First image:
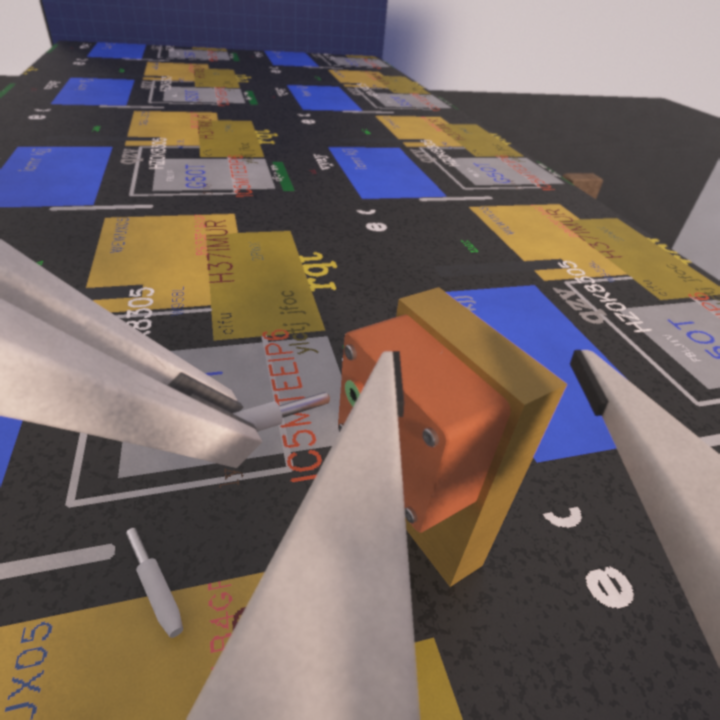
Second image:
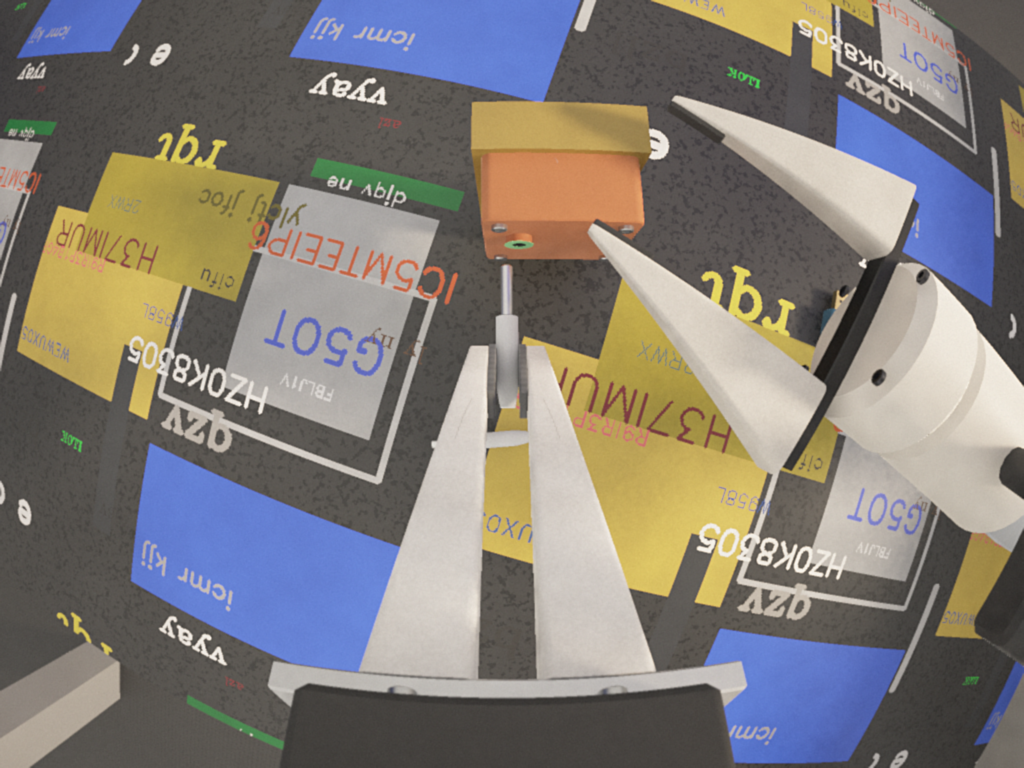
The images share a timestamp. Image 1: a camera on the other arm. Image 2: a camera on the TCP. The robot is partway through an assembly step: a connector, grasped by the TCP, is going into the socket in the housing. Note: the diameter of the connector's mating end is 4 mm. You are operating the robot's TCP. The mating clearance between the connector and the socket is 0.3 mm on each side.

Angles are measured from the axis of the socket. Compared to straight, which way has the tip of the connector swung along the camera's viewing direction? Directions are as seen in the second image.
Away from the camera

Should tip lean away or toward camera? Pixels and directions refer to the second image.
toward

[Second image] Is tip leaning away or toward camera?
away

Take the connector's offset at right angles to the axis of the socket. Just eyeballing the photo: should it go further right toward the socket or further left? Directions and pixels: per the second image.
It should go further right.

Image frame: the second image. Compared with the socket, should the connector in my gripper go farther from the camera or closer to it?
It should go closer to the camera.

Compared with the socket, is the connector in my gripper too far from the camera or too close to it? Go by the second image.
It's too far from the camera.

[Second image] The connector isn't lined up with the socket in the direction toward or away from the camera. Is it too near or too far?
Too far
